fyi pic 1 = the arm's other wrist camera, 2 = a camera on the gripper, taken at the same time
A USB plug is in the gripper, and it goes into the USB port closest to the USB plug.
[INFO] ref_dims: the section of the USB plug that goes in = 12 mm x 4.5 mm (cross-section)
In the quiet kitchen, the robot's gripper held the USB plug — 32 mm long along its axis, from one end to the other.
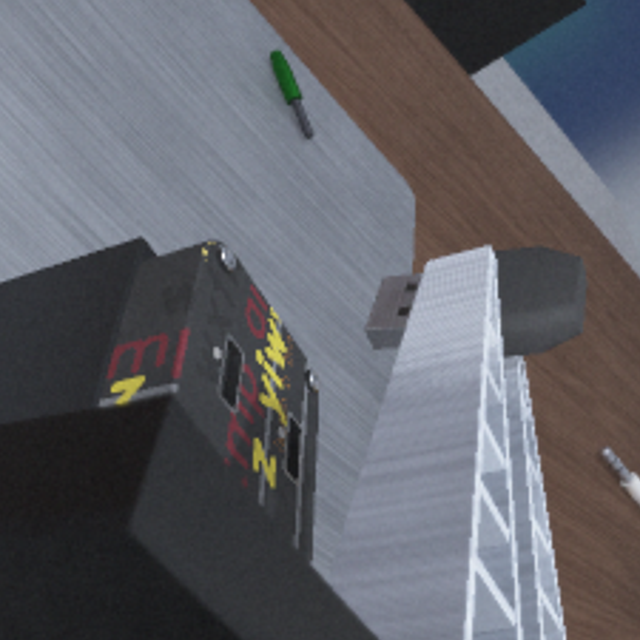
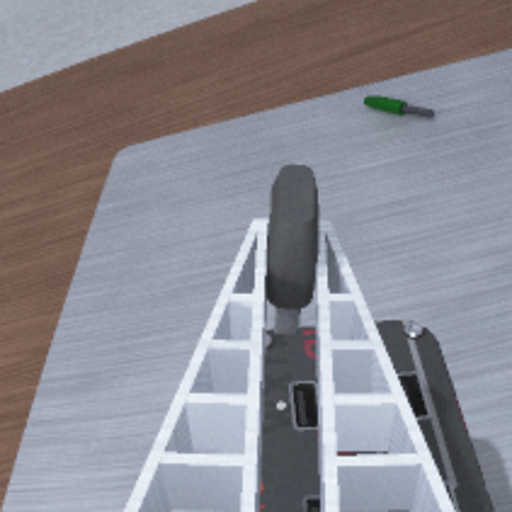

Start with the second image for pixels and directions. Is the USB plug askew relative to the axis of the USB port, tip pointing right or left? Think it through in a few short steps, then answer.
Tip at x=286, y=308
30 mm back along its center line: x=296, y=199
If it were straight, that would be at x=285, y=174
The difference has a component of 11.0 px right
At about 6.12 px/mm, that's 11.0 / 6.12 = 1.8 mm
Its back end leans asin(1.8 / 30) = 3° that way, so its tip points left
=> left
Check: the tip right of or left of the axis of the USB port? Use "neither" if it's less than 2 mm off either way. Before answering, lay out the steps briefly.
Tip at x=286, y=308, USB port at x=305, y=404
Gap along the axis ≈ 28.1 mm
Pushed straight in, it lands at x=287, y=403
Its miss has a component of 18.8 px left
Scale that way ≈ 4.69 px/mm
Offset = 18.8 / 4.69 = 4.0 mm
=> left
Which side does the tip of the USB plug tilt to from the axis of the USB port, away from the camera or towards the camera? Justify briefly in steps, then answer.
If it were straight, the USB plug would be seen about 48° from end-on
It's seen about 35° from end-on
Its back end leans 48 - 35 = 13° towards the camera, so its tip points away from the camera
=> away
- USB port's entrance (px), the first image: x=231, y=373
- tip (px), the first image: x=377, y=312
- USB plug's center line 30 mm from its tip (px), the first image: x=569, y=295
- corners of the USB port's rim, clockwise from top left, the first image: x=228, y=336, x=242, y=354, x=234, y=411, x=219, y=393
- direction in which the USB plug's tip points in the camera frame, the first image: [-0.95, 0.13, 0.28]
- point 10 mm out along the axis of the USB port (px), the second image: x=306, y=373
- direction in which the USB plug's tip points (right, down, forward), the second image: [-0.05, 0.75, 0.66]
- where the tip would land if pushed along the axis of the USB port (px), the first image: x=220, y=354
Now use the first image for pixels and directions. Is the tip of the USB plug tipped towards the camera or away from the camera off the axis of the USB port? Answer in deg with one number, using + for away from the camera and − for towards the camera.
+7
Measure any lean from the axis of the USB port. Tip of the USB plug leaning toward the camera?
No
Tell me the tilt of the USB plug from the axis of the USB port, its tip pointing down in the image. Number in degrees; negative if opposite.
-10
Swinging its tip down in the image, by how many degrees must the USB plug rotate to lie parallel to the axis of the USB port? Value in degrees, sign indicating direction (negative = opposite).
+10
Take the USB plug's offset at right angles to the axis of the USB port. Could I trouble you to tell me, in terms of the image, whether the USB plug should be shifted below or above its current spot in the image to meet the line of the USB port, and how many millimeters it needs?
Below, 3.4 mm
